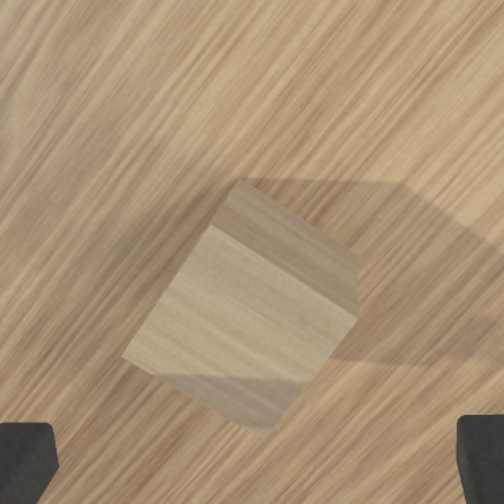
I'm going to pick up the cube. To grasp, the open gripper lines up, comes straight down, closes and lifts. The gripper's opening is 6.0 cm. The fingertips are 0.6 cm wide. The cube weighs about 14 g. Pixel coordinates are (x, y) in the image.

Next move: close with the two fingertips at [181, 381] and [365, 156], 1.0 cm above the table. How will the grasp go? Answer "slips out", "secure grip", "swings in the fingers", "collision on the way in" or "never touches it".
secure grip
